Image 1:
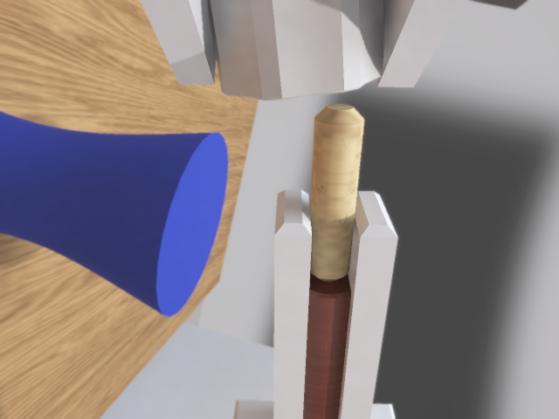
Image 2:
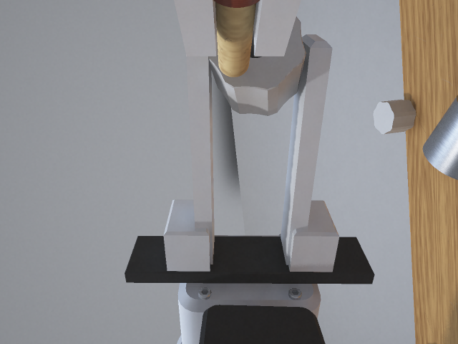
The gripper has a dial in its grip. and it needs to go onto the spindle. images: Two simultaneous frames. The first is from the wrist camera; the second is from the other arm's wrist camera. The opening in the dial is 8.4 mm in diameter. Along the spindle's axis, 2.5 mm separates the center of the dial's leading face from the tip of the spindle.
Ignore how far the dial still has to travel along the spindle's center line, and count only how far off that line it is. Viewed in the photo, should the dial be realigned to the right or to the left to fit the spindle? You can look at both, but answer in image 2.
Left
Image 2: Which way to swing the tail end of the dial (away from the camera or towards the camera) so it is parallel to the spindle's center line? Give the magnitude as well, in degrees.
1° towards
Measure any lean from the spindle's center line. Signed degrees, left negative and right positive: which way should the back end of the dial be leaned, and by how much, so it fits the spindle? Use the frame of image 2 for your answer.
-7°
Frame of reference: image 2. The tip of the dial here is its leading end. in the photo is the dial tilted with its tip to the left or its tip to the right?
left
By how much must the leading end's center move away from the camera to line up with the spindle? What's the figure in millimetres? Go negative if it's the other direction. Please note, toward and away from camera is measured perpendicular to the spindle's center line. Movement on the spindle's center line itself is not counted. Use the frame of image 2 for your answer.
-8.5
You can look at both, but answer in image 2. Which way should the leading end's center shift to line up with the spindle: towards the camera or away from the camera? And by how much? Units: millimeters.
8.5 mm towards
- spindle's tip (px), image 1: (339, 106)
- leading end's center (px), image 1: (301, 81)
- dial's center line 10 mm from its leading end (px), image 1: (296, 20)
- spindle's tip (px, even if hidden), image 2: (233, 66)
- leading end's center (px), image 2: (255, 44)
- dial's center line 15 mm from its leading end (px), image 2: (257, 69)
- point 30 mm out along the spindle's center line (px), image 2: (232, 107)
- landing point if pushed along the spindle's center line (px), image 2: (256, 39)
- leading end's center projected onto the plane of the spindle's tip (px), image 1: (300, 95)
